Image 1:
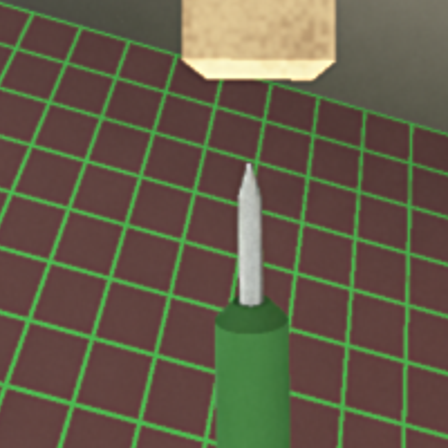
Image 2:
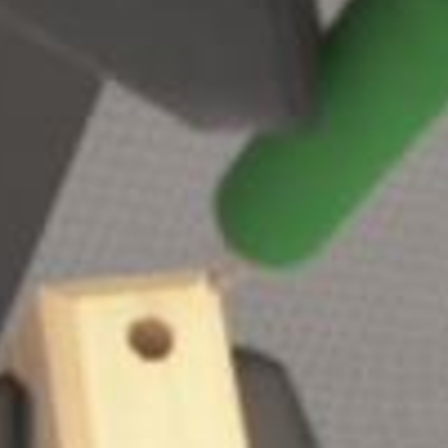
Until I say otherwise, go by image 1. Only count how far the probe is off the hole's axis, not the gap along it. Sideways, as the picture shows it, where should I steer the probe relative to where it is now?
Further right

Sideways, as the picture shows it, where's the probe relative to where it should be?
Too far left
